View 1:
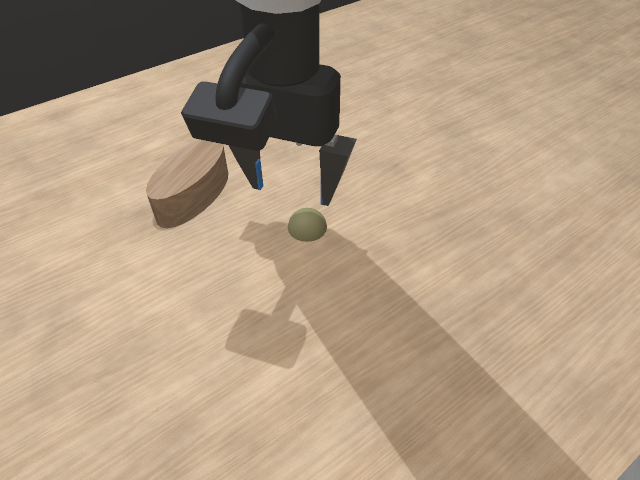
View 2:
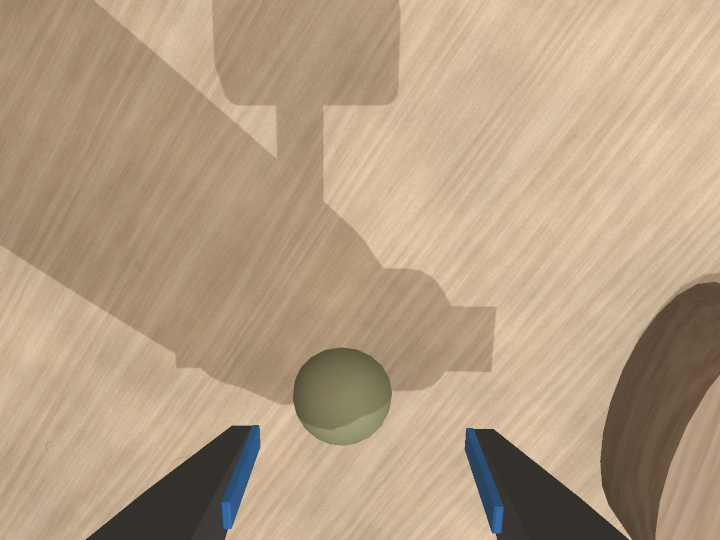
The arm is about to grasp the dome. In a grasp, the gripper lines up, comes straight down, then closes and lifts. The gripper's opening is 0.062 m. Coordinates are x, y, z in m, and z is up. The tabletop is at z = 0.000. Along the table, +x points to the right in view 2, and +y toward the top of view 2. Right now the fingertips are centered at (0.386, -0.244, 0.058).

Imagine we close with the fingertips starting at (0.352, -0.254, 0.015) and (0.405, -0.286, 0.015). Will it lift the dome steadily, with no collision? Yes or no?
No
